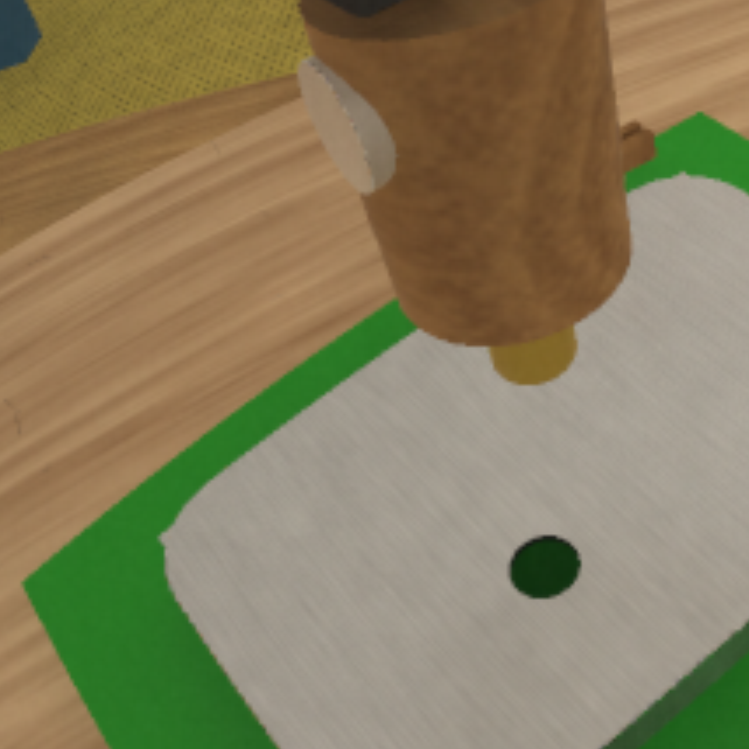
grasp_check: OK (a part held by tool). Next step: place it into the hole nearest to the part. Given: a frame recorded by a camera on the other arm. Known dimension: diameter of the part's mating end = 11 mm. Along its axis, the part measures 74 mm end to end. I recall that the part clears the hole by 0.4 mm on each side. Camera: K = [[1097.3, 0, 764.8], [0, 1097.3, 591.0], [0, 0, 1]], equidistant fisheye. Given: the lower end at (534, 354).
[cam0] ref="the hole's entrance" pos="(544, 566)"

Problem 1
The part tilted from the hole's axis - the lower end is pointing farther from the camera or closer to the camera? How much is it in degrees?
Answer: 1° closer

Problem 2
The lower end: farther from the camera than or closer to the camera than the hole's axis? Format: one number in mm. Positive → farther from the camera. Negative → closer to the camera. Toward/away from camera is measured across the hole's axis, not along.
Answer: 0

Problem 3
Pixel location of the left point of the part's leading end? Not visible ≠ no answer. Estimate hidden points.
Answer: (495, 365)

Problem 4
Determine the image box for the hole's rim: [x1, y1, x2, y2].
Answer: [508, 535, 580, 598]

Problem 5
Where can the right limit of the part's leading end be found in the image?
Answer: (574, 342)

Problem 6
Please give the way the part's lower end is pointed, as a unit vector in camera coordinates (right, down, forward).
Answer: [0.00, 0.50, 0.87]

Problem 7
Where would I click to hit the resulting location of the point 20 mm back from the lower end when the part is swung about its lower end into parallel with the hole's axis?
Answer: (506, 237)

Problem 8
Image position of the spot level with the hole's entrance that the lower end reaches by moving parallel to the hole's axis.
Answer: (585, 551)
